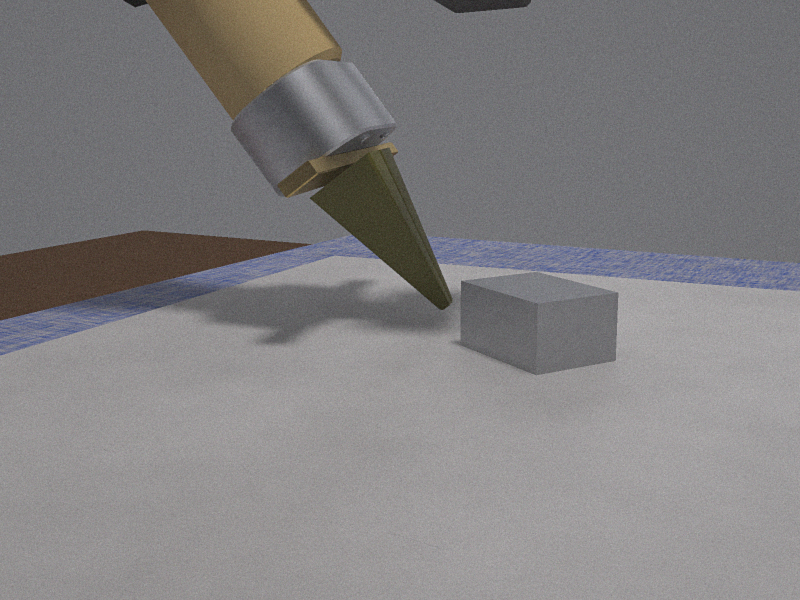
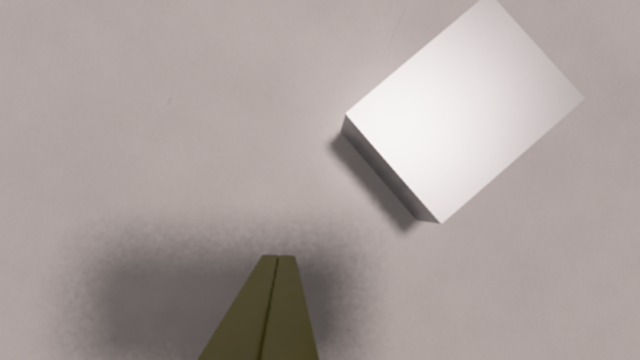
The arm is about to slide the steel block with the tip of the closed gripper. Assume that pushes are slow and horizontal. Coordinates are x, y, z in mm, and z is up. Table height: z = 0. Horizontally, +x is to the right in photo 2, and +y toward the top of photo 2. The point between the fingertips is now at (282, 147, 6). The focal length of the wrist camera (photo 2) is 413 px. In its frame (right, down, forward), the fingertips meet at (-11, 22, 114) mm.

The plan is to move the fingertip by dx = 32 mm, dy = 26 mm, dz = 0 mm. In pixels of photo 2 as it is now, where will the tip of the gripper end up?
(392, 163)

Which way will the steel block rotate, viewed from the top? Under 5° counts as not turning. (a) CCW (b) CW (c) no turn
c

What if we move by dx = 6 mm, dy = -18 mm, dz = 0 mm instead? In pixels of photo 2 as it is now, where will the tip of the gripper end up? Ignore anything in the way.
(301, 324)
